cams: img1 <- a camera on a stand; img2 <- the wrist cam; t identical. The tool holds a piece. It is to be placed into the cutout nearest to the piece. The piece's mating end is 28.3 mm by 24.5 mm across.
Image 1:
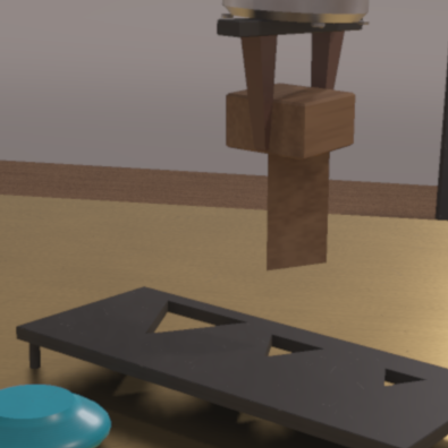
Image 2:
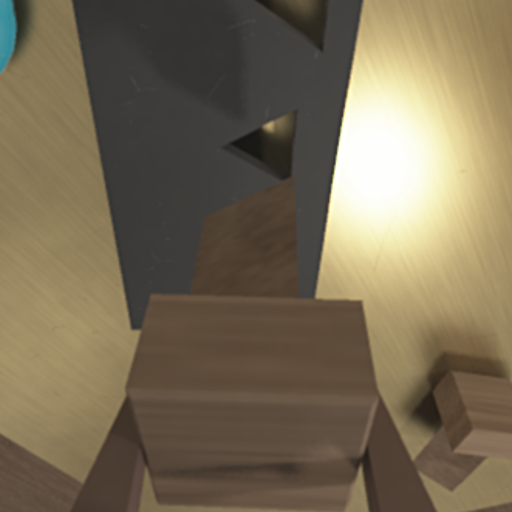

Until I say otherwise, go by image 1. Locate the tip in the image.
(288, 261)
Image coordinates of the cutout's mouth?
(286, 346)
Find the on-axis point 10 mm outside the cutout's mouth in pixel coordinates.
(287, 324)
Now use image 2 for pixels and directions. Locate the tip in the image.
(262, 218)
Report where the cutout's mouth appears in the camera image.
(269, 148)
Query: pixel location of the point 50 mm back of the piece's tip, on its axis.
(255, 359)
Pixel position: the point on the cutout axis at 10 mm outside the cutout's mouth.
(270, 163)
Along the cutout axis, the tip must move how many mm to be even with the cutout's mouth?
40 mm
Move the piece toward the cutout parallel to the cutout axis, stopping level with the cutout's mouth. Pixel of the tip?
(261, 150)
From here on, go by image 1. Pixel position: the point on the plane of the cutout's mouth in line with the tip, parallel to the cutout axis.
(284, 348)
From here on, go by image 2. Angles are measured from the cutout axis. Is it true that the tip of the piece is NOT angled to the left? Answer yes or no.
yes
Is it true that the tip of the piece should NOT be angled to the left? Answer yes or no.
no
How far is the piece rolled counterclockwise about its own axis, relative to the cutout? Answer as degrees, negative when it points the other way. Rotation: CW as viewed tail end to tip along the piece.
+2
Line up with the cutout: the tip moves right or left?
Right
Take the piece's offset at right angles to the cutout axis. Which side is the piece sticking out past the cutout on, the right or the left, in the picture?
left
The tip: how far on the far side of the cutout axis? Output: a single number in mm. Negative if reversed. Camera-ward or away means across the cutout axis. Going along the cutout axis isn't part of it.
+1
